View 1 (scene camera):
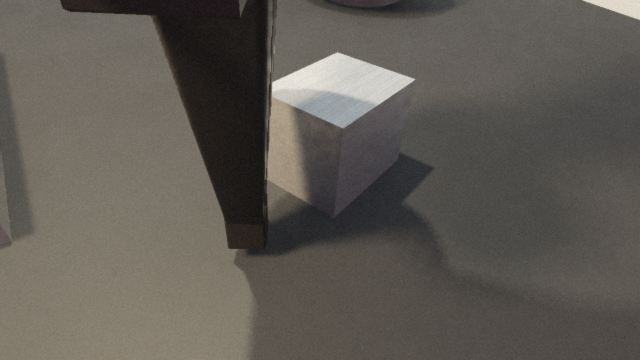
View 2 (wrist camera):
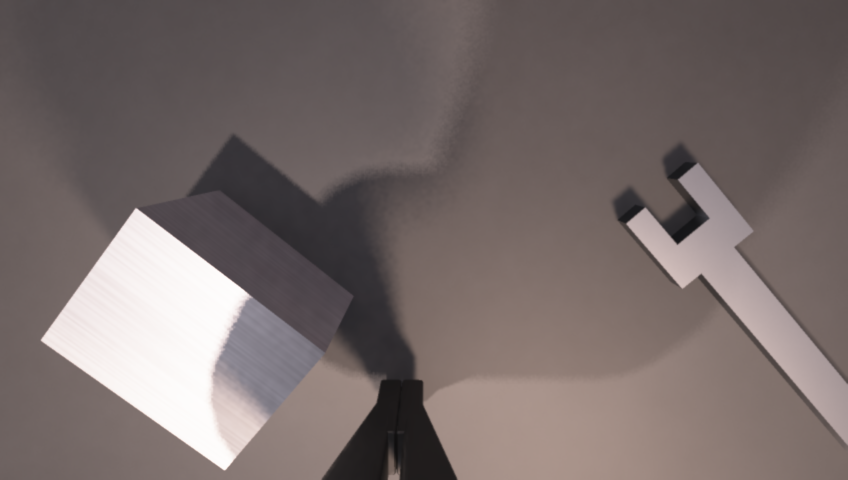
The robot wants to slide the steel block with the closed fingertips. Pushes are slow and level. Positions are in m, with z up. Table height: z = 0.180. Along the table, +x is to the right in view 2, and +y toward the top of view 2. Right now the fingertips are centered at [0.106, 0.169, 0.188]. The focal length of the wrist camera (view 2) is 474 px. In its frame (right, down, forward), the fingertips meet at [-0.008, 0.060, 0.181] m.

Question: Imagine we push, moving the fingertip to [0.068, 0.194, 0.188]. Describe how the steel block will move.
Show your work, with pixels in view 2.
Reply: The push goes from [402, 397] to [298, 334].
In view 2, it goes mostly left.
The center of mass is at [221, 314]. Projected to the push's height, it's at [242, 297].
The push's line passes through the center of mass.
Pushing left, through the center of mass, slides it with almost no turn.
Answer: It slides along with almost no turn.
